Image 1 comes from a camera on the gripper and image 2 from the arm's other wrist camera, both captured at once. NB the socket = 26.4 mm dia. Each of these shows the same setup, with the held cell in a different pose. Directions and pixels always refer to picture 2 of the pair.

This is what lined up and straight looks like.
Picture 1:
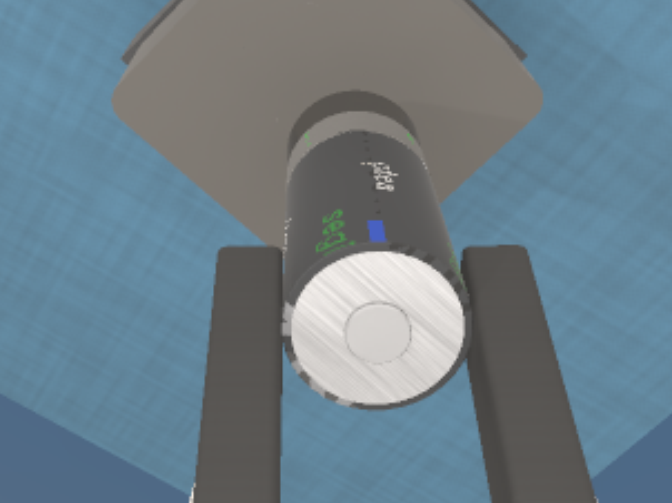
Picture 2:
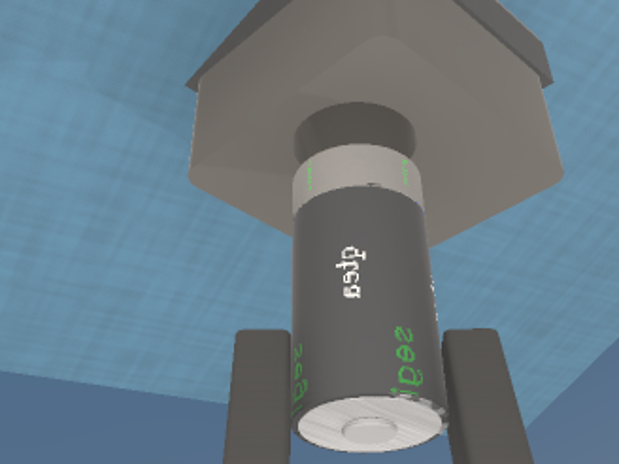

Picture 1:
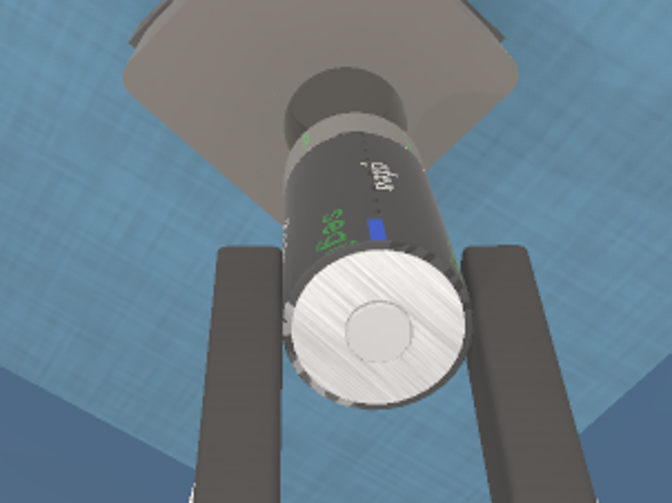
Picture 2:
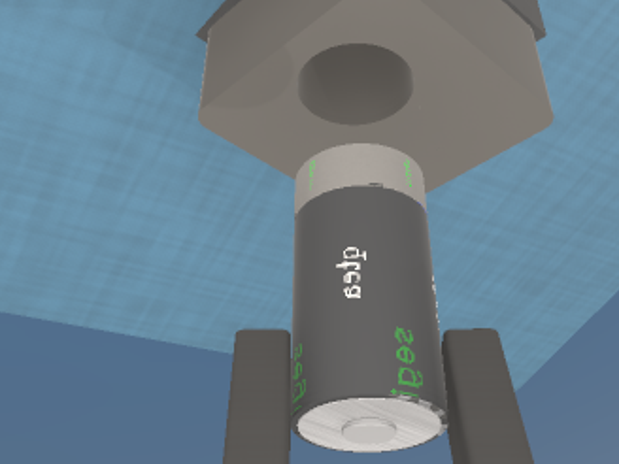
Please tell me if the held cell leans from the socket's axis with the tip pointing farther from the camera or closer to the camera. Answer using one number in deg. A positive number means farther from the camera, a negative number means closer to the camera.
0
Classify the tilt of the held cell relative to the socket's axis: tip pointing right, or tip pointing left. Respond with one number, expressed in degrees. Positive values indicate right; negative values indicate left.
0
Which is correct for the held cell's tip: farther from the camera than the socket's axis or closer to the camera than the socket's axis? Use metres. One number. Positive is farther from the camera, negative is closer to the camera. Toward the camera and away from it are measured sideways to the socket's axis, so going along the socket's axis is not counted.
0.000
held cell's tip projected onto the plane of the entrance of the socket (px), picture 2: [355, 86]
